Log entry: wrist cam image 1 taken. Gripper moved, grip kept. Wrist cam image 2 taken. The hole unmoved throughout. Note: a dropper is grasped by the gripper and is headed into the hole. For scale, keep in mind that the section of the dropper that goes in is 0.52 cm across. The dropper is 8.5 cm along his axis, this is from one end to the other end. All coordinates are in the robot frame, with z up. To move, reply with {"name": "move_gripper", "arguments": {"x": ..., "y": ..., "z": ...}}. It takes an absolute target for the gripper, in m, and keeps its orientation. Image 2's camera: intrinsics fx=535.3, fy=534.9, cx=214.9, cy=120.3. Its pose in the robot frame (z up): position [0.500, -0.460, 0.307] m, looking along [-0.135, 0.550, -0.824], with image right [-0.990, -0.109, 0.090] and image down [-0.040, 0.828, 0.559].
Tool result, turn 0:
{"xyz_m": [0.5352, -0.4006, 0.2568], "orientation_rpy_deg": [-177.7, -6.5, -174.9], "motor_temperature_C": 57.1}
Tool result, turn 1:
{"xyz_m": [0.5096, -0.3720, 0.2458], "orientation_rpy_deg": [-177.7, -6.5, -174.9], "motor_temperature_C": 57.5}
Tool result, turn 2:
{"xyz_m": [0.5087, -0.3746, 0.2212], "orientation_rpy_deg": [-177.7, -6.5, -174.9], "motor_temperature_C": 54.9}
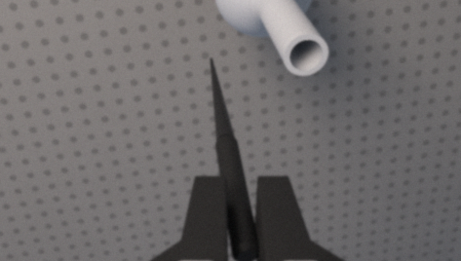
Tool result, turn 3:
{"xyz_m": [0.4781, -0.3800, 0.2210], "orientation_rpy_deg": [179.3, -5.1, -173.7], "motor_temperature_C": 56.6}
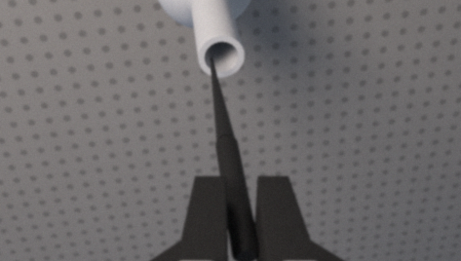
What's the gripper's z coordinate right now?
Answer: 0.2210
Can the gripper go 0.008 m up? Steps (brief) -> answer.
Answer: Now at [0.4781, -0.3800, 0.2210]
Move by [0.0000, 0.0000, 0.0080]
x: 0.4781 + 0.0000 = 0.4781
y: -0.3800 + 0.0000 = -0.3800
z: 0.2210 + 0.0080 = 0.2290
Final answer: {"name": "move_gripper", "arguments": {"x": 0.4781, "y": -0.3800, "z": 0.2290}}
